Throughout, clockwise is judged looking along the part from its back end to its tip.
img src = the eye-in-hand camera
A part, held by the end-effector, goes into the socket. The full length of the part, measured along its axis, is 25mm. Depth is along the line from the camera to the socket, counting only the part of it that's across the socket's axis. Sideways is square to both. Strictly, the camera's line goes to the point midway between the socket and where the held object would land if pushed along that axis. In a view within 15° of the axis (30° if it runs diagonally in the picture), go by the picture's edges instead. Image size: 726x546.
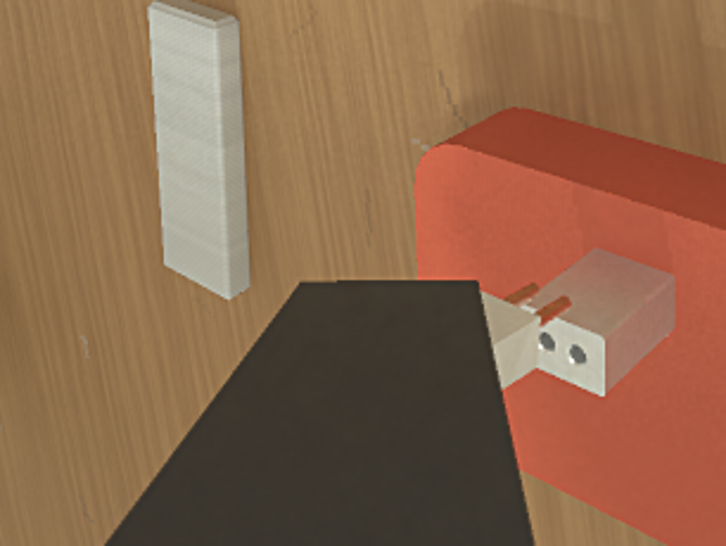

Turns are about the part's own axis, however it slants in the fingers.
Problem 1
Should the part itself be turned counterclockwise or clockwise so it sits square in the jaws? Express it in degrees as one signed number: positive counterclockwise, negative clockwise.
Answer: 0
